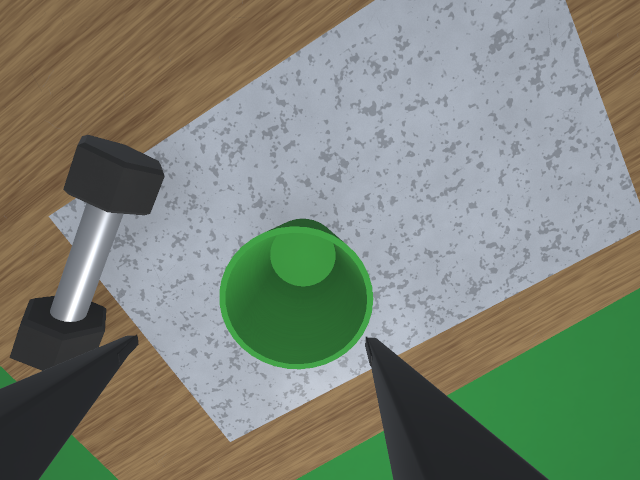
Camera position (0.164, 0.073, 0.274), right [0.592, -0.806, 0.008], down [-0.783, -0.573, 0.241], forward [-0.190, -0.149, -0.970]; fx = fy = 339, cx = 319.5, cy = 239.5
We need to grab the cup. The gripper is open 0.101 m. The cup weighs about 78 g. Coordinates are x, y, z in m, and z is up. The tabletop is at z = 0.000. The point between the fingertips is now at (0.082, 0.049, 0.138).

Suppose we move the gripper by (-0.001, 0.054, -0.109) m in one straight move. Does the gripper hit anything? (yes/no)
yes
